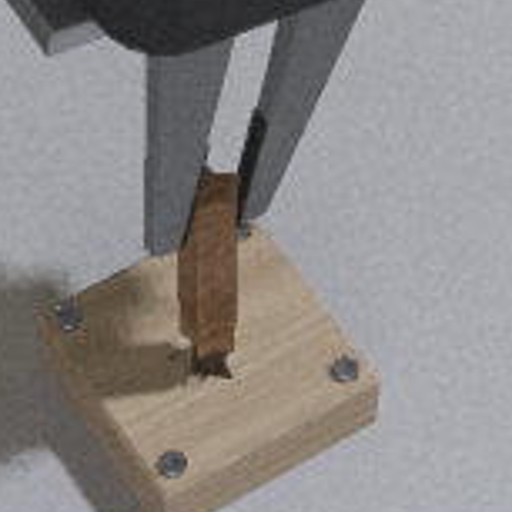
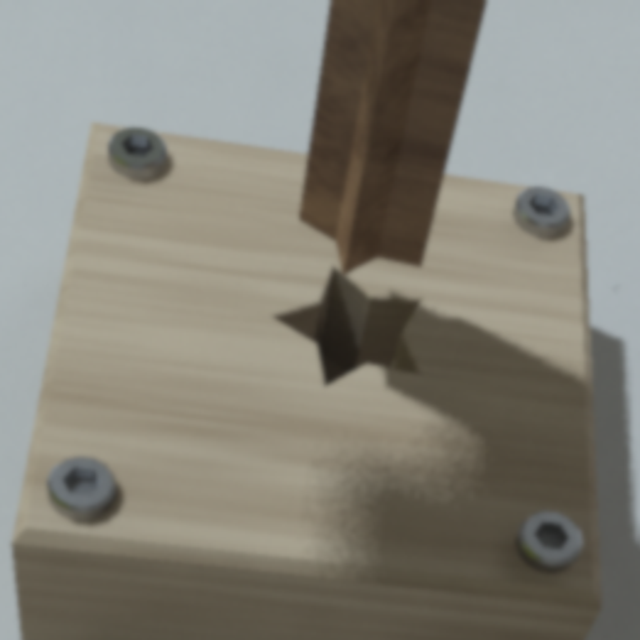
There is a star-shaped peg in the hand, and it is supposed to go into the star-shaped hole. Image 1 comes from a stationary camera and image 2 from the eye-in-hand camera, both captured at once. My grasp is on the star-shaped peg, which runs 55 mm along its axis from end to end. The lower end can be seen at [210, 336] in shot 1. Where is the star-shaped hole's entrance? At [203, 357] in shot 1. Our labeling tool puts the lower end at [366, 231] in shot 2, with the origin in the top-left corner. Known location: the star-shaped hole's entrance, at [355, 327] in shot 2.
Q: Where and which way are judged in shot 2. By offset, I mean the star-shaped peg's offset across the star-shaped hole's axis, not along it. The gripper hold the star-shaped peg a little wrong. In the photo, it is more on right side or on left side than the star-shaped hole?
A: Left side
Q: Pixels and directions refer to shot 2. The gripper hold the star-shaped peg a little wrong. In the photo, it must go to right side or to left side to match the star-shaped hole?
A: Right side
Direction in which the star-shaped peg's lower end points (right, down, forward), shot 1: [-0.04, 0.44, 0.90]
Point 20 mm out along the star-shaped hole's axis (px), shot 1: [202, 309]
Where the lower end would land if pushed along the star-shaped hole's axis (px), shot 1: [211, 363]
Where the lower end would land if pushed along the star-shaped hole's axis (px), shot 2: [351, 310]
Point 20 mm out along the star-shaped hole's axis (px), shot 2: [384, 183]
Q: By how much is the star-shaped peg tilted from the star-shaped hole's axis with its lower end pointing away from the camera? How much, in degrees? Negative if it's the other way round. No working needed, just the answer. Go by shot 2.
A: 0
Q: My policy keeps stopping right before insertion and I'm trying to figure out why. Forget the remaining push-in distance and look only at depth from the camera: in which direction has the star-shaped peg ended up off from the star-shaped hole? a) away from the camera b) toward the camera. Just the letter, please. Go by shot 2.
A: a
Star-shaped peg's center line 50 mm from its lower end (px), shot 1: [209, 201]
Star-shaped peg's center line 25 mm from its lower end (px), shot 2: [409, 17]
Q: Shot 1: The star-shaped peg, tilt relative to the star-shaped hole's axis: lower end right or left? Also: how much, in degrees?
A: 0°
